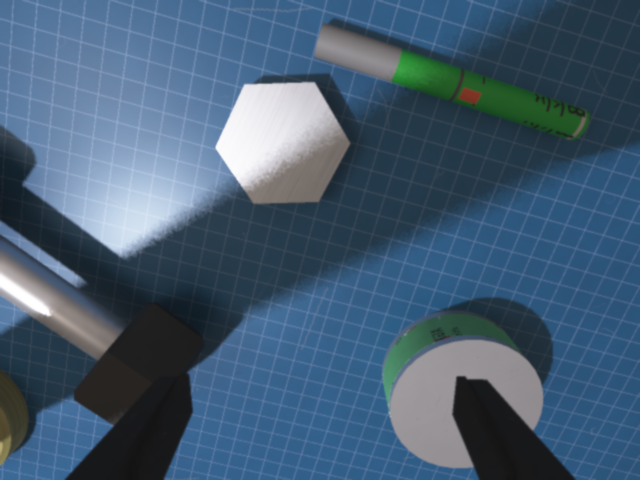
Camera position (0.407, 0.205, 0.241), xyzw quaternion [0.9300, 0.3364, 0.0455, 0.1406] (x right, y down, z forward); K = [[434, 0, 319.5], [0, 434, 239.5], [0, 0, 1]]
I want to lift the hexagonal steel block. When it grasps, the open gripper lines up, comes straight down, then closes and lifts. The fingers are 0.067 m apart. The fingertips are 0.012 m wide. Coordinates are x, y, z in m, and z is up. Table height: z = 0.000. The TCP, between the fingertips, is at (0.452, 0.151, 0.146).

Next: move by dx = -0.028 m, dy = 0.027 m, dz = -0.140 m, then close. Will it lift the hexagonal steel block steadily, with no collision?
No

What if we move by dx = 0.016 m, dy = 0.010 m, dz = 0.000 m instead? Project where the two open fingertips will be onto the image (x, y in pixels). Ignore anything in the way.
(264, 402) and (525, 404)

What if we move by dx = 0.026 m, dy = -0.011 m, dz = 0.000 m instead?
(245, 471) and (491, 474)

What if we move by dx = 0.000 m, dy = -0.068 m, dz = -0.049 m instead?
(131, 425) and (298, 427)
